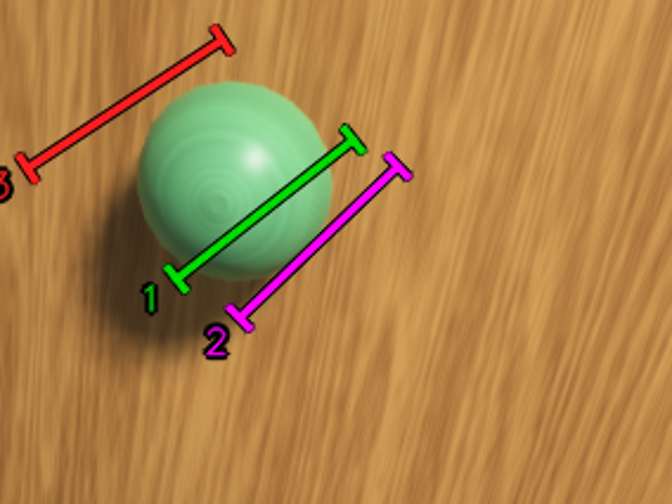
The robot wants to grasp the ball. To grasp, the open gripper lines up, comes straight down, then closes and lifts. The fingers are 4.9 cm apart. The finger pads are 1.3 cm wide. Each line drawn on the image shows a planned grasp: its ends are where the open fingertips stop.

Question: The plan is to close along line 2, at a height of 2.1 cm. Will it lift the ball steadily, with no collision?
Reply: No
